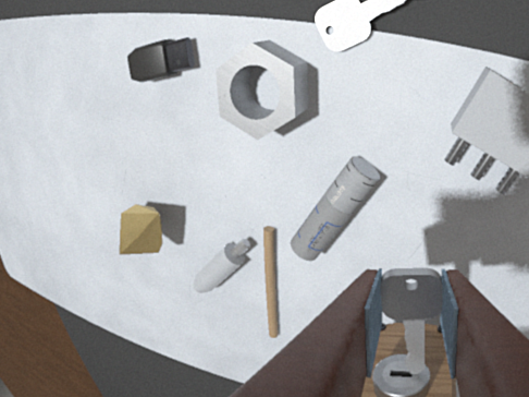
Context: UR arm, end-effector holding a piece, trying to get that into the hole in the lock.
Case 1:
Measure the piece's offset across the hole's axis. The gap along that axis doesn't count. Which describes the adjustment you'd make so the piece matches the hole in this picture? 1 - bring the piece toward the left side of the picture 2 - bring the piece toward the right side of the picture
1
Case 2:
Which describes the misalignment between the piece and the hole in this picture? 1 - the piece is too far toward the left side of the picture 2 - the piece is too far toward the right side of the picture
2
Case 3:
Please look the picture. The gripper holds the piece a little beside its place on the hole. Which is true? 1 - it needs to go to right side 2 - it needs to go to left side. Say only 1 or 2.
2
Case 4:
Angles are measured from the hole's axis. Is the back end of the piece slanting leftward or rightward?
It slants leftward.
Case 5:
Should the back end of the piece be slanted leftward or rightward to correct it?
It should be slanted rightward.
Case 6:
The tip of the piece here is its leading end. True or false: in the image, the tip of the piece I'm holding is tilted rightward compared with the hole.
True
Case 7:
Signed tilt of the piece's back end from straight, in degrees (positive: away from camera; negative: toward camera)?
-1.9°
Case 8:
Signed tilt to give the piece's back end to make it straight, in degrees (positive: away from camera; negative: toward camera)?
+1.9°
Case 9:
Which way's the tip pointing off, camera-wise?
Away from the camera.
